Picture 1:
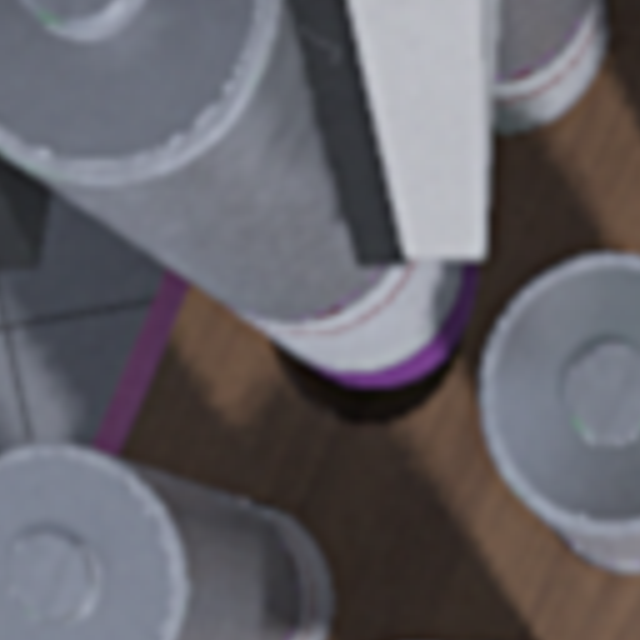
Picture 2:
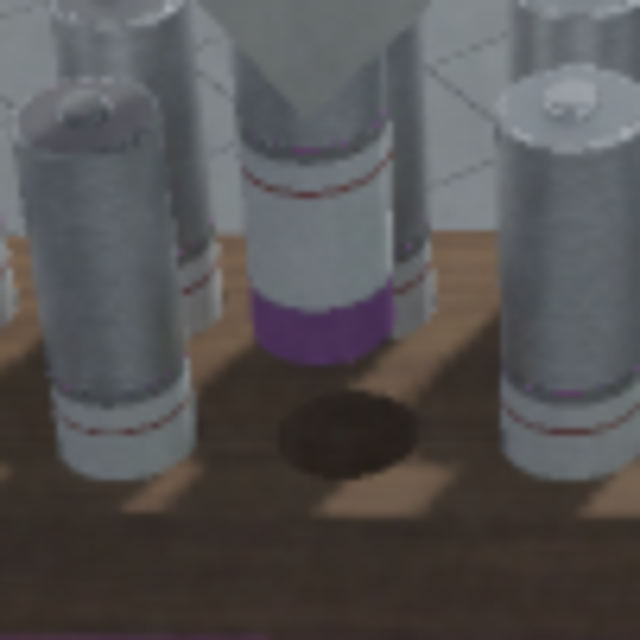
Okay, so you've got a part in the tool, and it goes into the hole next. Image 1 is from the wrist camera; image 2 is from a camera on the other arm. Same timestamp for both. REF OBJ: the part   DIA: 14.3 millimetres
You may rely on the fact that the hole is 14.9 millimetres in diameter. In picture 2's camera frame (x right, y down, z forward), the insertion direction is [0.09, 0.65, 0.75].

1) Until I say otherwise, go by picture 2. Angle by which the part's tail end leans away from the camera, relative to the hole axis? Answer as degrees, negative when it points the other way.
-1
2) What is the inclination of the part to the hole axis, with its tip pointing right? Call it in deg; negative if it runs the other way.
-1
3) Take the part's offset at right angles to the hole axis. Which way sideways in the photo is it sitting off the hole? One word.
left
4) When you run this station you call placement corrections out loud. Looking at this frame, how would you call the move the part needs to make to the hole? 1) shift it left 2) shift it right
2
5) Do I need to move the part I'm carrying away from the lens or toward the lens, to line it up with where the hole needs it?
I need to move it toward the lens.
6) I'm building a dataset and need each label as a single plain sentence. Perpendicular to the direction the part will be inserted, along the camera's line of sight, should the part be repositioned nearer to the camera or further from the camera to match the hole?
It should be repositioned nearer to the camera.
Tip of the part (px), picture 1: (373, 273)
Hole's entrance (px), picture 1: (365, 320)
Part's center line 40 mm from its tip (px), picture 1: (177, 63)
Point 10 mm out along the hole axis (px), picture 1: (337, 290)
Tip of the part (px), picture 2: (323, 324)
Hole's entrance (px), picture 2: (348, 434)
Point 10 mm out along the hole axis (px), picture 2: (342, 351)
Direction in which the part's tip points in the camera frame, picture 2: [0.07, 0.65, 0.76]
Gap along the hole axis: 11.6 mm
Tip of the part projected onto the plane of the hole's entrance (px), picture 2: (330, 421)
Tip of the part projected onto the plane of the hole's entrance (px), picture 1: (403, 310)
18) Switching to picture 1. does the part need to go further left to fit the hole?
yes
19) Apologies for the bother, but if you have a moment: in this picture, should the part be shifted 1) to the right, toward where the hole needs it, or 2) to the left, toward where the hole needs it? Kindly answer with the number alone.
2
